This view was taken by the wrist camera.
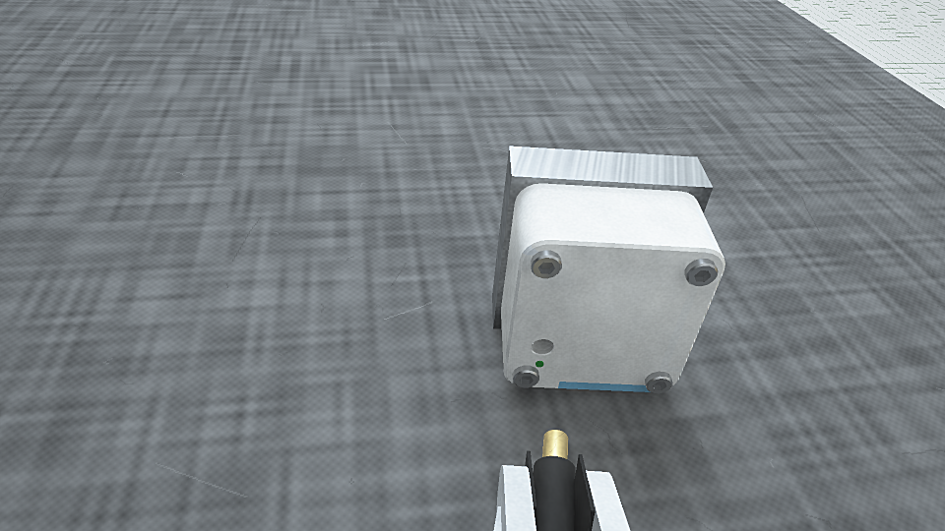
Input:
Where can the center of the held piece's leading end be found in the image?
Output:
(556,436)
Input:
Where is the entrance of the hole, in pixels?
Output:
(542,347)
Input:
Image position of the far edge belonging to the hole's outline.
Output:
(543,354)
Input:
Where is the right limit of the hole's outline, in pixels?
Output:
(553,346)
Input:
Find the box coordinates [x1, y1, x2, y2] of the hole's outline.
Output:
[531, 340, 553, 354]
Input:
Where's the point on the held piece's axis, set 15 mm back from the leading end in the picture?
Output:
(552,506)
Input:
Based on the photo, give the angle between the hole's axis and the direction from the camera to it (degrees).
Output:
48°
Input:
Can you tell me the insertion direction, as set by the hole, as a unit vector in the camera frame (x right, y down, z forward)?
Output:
[0.00, -0.64, 0.77]
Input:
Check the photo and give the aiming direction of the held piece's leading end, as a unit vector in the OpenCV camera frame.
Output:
[0.14, -0.63, 0.76]
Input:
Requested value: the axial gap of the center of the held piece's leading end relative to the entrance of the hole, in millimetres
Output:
28 mm
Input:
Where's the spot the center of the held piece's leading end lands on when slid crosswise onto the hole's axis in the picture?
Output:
(553,449)
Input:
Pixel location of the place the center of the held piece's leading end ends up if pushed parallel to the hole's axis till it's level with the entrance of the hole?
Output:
(544,334)
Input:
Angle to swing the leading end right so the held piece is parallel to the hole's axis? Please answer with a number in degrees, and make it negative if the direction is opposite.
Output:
-8
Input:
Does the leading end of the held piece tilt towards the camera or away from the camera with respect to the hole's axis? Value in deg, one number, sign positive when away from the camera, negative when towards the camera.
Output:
1
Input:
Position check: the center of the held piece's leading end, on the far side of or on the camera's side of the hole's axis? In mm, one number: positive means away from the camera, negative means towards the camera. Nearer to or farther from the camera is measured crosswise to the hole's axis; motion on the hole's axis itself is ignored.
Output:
-4
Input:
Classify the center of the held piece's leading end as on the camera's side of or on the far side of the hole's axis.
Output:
Camera's side
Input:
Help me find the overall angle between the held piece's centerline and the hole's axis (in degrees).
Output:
8°
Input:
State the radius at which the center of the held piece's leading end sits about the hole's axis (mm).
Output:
4 mm
